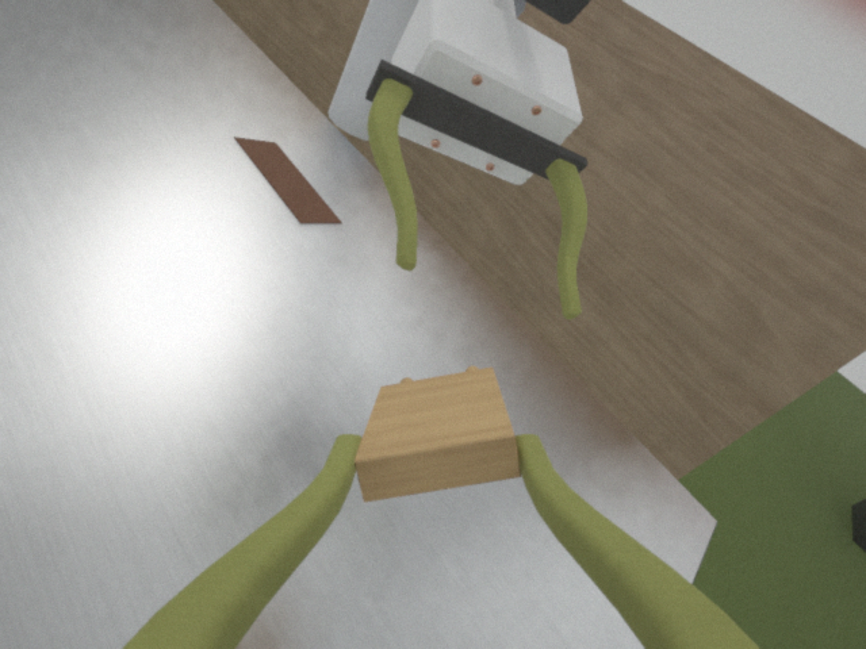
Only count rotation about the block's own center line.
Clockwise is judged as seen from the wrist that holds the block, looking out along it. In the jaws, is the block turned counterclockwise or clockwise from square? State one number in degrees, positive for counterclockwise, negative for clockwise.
+11
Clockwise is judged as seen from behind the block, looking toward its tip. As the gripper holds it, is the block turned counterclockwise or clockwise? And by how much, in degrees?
counterclockwise, 11°
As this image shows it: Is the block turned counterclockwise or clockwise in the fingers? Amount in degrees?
counterclockwise, 11°
